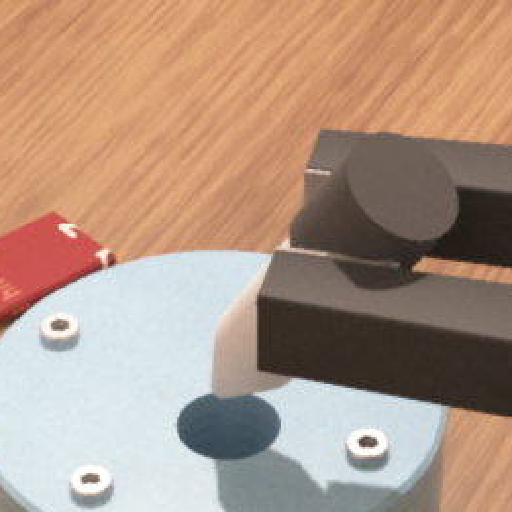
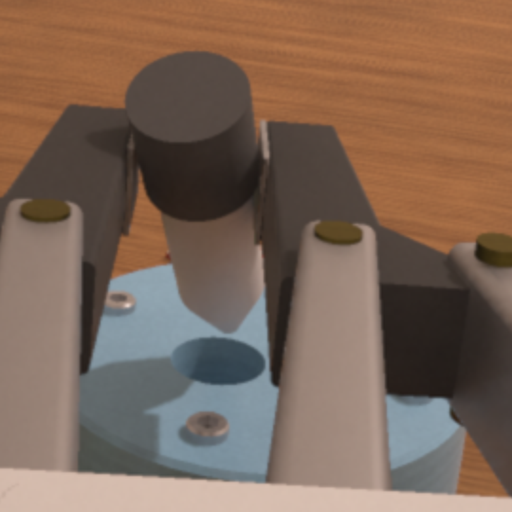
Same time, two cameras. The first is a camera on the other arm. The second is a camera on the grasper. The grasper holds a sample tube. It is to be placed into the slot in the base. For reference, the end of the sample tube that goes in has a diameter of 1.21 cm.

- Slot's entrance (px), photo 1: [228, 424]
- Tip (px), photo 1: [220, 388]
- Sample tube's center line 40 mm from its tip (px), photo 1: [367, 225]
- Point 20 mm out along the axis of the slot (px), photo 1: [225, 304]
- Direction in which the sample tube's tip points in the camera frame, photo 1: [-0.40, 0.40, 0.82]
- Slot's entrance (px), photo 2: [218, 360]
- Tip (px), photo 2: [228, 325]
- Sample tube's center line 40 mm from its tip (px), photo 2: [196, 143]
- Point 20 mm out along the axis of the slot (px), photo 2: [230, 233]
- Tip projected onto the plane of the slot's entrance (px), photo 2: [225, 356]
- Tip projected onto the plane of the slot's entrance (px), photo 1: [221, 418]
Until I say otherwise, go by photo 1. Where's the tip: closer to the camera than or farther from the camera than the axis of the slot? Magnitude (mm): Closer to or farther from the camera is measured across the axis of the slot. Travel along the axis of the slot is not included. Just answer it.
Farther, 1.3 mm
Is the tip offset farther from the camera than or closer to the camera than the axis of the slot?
Farther
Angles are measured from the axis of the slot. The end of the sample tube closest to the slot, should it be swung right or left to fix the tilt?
It should be swung right.
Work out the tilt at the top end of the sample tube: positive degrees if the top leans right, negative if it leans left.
+26°
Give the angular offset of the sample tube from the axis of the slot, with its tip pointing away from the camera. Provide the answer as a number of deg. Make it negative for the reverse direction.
19
